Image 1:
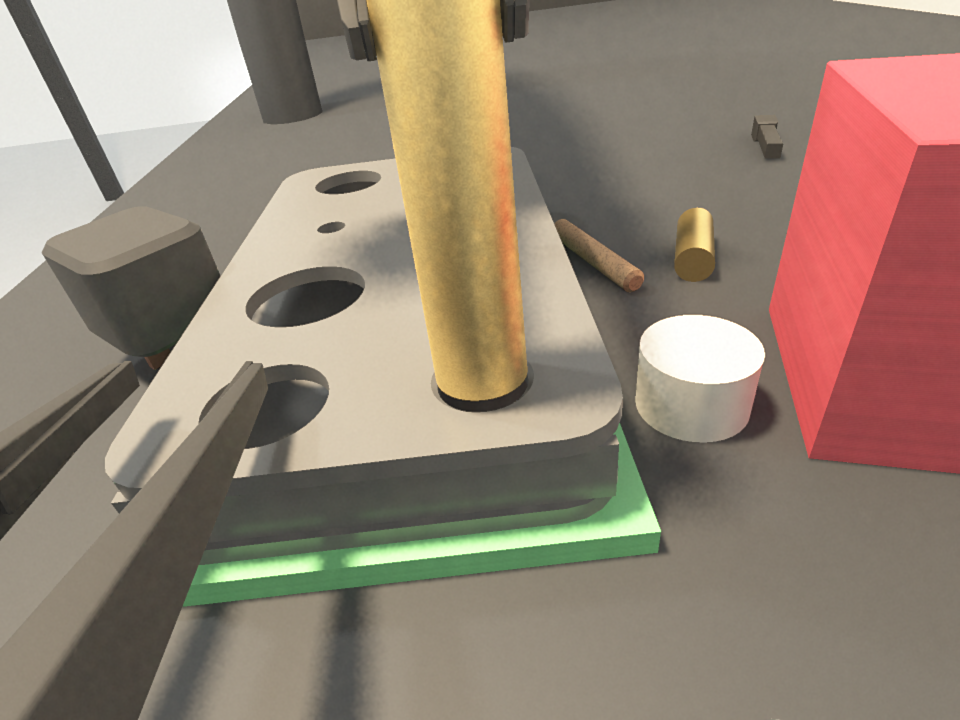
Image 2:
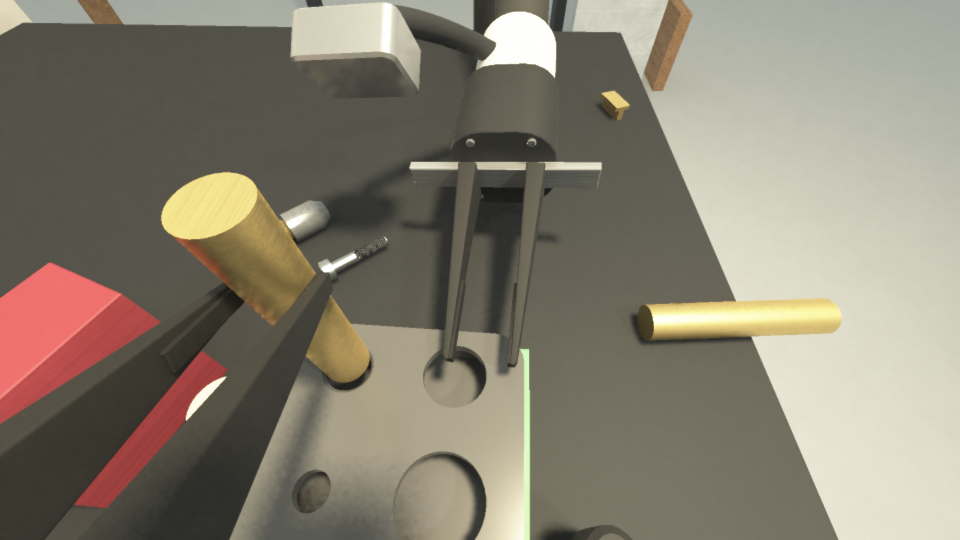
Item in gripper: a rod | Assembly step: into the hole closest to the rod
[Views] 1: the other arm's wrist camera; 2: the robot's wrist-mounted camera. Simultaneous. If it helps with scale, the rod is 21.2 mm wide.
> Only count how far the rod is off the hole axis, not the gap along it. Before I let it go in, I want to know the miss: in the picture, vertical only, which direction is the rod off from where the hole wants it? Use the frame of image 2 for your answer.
Up
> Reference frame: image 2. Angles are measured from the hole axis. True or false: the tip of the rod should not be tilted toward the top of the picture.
True
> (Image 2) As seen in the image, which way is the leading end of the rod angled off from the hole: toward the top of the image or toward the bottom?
top
